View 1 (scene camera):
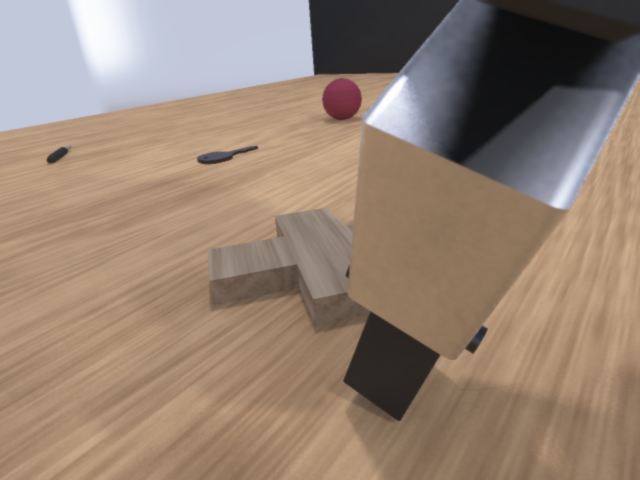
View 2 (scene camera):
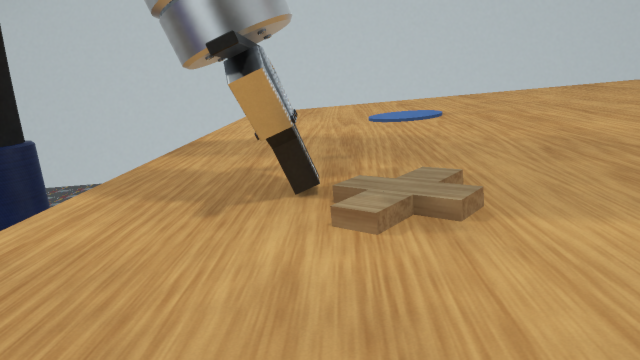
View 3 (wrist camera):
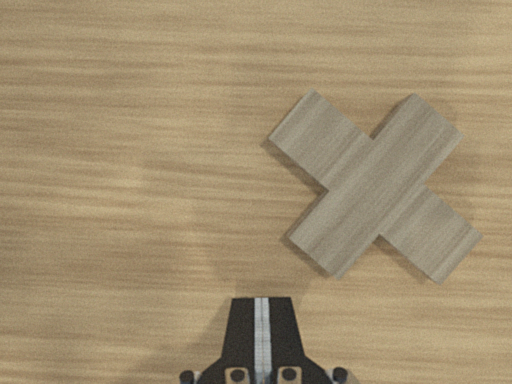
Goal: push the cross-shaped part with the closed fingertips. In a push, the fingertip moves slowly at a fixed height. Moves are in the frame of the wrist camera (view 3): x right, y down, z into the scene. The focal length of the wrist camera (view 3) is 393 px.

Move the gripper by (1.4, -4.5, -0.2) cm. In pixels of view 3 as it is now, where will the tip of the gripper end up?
(297, 202)

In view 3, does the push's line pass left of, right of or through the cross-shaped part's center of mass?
Left of it

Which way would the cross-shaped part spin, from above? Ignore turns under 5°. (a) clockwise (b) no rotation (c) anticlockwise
a
